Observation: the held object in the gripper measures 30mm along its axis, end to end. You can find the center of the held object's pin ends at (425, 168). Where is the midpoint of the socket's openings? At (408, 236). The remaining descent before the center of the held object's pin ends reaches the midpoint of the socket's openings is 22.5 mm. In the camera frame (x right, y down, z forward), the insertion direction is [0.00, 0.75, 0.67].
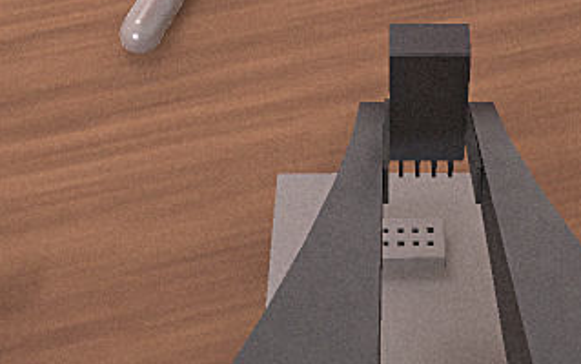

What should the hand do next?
Move the held object 2.5 mm left and 2.3 mm away from the camera. Then guide it straight in.
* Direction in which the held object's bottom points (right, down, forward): [0.00, 0.75, 0.67]
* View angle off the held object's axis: 36°
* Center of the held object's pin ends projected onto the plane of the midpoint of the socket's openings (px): (422, 248)
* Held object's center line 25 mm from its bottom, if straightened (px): (428, 62)
